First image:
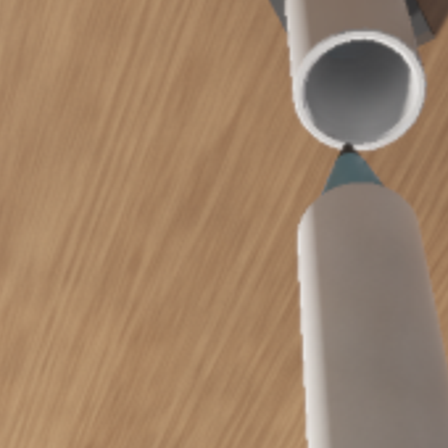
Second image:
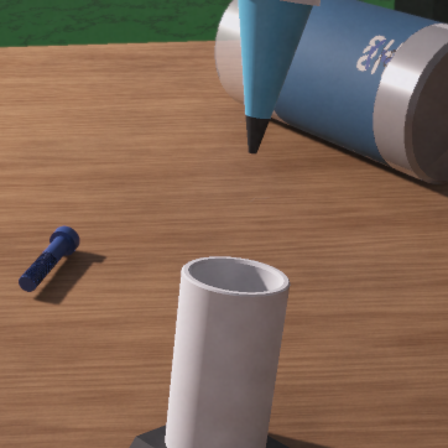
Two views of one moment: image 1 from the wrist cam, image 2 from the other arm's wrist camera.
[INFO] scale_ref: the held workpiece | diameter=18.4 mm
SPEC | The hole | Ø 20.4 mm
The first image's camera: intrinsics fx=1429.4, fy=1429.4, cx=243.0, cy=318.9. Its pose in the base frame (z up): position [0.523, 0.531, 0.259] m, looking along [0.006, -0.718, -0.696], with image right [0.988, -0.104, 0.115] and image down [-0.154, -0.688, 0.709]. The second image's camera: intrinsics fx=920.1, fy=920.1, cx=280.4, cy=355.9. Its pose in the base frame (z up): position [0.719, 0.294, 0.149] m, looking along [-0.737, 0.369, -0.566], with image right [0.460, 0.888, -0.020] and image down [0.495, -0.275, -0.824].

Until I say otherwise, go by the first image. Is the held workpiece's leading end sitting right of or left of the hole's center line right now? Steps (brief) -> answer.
Leading end at [347, 147], hole at [360, 91]
Gap along the axis ≈ 26.7 mm
Pushed straight in, it lands at [337, 82]
Its miss has a component of 20.6 px left
Scale that way ≈ 5.41 px/mm
Offset = 20.6 / 5.41 = 3.8 mm
Answer: Left
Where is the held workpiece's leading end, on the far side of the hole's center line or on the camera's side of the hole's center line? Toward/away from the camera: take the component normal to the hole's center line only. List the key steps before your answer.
The first image: leading end at [347, 147], hole at [360, 91]
The second image: leading end at [252, 153], hole at [236, 274]
Let g be the gap along the axis, d the offset away from the first image's camera, and s the offset to the right in the first image
s ≈ -3.8 mm
In the first image it looks 8.8 mm out along the axis: 0.42 g + 0.91 d + 0.02 s = 8.8
In the second image it looks 26.7 mm out along the axis: 0.94 g - 0.18 d - 0.28 s = 26.7
Solving: g = 26.8 mm, d = -2.6 mm
Answer: Camera's side
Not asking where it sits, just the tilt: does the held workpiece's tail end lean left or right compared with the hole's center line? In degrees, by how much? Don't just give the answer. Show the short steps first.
Leading end at [347, 147]
50 mm back along its center line: [366, 298]
If it were straight, that would be at [371, 308]
The difference has a component of 3.5 px left
At about 7.16 px/mm, that's 3.5 / 7.16 = 0.5 mm
Its tail end leans asin(0.5 / 50) = 1° that way, so its leading end points right
Answer: Left, 1°
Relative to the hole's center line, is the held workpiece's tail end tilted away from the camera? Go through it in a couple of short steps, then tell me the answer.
If it were straight, the held workpiece would be seen about 27° from end-on
It's seen about 25° from end-on
Its tail end leans 27 - 25 = 2° towards the camera, so its leading end points away from the camera
Answer: No
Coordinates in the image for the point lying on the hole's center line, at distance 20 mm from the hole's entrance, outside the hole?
[368, 139]
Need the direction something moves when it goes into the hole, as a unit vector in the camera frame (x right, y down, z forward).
[-0.01, -0.55, 0.83]
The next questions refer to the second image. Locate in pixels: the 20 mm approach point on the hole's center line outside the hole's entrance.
[247, 188]
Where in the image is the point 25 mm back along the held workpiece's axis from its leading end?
[270, 34]
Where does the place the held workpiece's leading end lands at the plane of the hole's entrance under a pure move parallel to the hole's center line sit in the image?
[238, 268]
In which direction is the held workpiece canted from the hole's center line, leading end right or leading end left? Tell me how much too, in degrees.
Left, 1°
